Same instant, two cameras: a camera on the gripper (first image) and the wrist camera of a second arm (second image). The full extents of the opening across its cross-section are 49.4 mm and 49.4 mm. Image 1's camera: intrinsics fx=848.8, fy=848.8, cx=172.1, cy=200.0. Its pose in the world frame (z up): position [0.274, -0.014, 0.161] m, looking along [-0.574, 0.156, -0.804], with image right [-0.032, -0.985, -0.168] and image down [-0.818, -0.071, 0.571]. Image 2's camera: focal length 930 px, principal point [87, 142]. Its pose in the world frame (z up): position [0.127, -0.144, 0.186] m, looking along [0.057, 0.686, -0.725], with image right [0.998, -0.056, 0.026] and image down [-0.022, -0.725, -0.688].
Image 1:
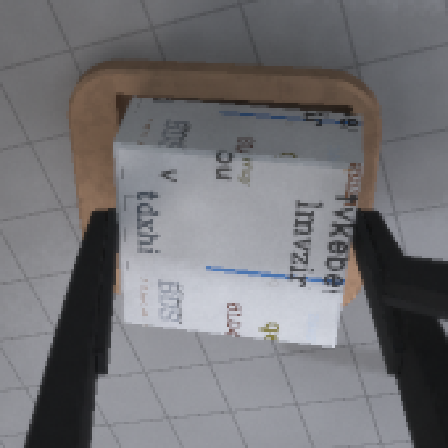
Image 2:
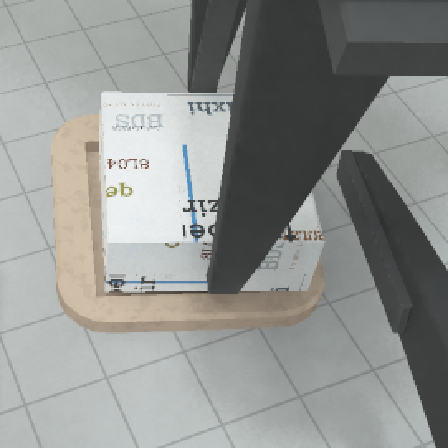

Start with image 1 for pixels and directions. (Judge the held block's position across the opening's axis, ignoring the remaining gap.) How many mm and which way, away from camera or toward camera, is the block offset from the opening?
1.8 mm toward the camera.
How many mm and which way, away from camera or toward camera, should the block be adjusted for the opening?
1.8 mm away from the camera.
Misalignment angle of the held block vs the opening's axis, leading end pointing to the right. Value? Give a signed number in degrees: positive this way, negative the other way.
0
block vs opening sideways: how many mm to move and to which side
2.1 mm, left
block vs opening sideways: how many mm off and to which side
2.1 mm, right
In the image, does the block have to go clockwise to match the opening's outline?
No.
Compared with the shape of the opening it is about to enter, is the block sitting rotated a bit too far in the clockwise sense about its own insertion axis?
Yes
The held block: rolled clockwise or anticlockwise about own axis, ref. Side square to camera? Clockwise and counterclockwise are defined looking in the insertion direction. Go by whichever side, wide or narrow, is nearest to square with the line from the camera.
anticlockwise
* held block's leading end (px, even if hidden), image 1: [240, 197]
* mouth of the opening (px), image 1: [230, 197]
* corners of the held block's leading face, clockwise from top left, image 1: [137, 98], [357, 116], [332, 285], [142, 265]
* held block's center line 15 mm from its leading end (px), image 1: [233, 238]
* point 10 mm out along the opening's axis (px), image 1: [225, 224]
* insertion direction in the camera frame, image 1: [0.17, -0.57, 0.80]
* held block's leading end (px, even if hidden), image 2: [195, 213]
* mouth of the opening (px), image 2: [188, 210]
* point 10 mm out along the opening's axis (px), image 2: [192, 184]
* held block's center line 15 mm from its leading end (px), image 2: [203, 174]
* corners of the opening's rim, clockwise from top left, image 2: [84, 141], [266, 137], [306, 289], [96, 296]
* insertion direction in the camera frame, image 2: [-0.03, 0.69, 0.73]
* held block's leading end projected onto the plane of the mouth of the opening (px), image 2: [195, 218]
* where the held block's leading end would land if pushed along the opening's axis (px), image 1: [241, 192]
